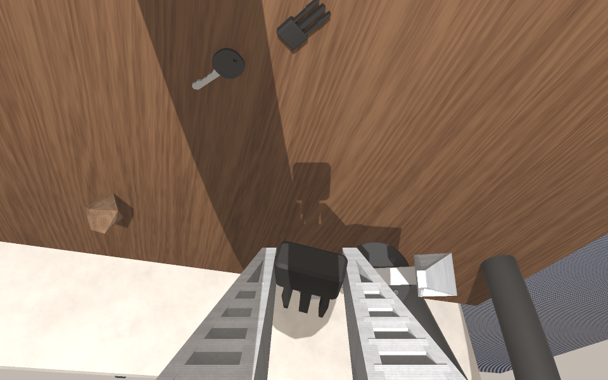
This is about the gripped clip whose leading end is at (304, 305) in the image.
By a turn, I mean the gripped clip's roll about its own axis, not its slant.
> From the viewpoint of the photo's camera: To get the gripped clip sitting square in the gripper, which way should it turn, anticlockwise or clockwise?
Anticlockwise

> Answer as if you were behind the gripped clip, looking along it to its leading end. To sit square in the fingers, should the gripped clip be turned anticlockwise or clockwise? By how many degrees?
Anticlockwise, 14°
